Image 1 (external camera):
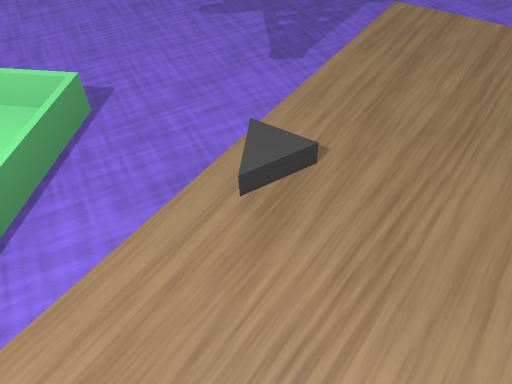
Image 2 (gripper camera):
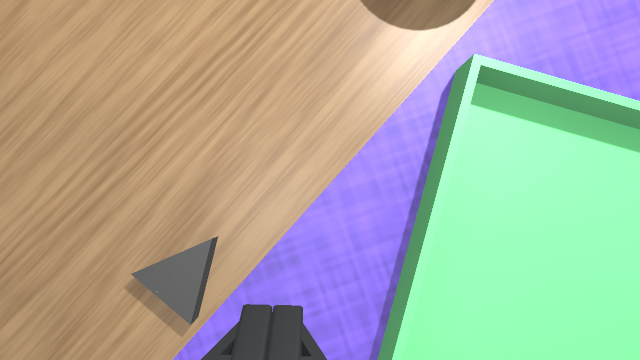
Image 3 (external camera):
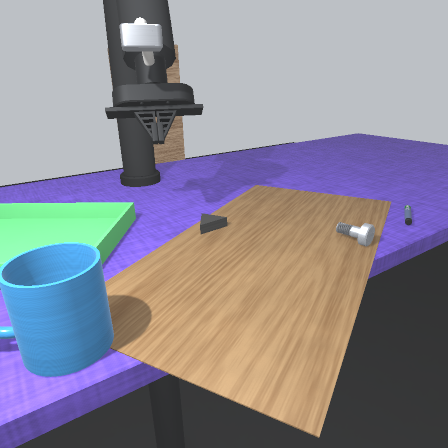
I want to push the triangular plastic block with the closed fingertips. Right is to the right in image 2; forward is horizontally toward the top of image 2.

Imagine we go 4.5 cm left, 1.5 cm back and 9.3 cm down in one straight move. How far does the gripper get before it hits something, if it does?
All the way
